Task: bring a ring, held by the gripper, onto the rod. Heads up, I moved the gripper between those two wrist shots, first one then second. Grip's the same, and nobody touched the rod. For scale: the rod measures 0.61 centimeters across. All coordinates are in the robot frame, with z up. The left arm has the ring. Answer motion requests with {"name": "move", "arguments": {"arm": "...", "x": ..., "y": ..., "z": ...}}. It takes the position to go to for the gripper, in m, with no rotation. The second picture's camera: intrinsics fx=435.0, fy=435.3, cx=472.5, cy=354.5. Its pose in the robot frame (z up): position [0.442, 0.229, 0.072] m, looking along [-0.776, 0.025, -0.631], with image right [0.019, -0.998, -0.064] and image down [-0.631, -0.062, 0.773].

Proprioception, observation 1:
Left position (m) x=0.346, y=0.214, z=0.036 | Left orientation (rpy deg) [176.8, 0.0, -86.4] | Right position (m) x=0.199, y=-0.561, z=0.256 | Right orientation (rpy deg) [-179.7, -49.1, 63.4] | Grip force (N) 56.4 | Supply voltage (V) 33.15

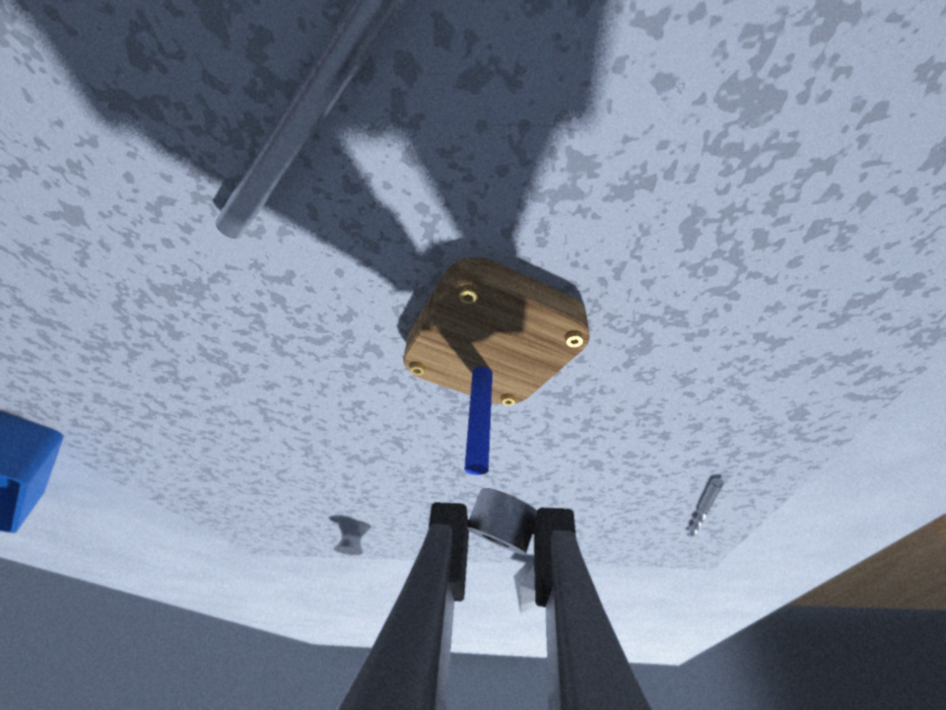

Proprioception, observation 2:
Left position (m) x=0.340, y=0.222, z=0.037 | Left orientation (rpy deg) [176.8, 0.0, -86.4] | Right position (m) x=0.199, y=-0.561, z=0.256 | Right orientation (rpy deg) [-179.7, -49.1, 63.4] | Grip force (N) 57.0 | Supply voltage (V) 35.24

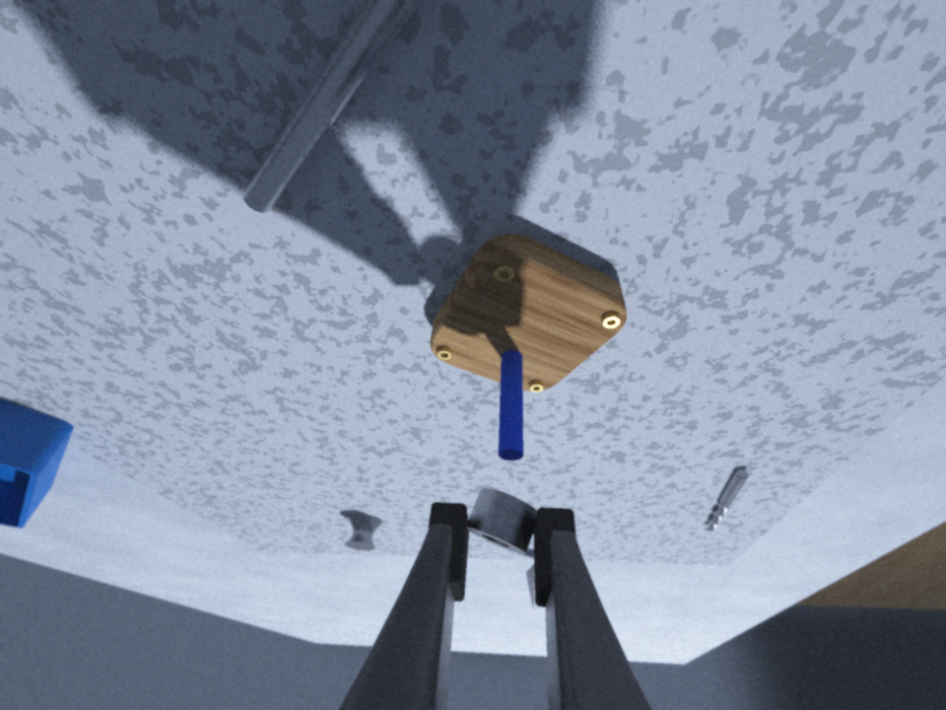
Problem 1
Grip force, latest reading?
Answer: 57.0 N

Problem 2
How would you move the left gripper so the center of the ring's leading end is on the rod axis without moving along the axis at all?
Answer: {"name": "move", "arguments": {"arm": "left", "x": 0.347, "y": 0.222, "z": 0.037}}
